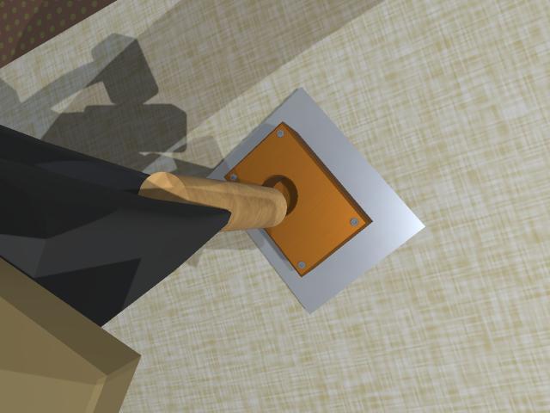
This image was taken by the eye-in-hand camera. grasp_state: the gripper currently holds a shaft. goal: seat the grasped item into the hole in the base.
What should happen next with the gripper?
Swing the shaft's tail end 5° toward the camera, pivoting on its leading end. Shift the shaft 6.8 mm up in the image and 4.3 mm toward the camera. Then push it straight in.

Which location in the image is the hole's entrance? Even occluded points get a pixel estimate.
(276, 196)

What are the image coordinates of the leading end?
(268, 207)

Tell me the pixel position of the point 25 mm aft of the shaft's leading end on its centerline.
(249, 206)

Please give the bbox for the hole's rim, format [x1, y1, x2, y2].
[257, 176, 296, 216]

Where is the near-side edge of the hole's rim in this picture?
(296, 197)

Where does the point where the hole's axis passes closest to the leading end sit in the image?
(275, 196)

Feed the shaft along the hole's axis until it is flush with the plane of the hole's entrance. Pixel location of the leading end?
(269, 207)
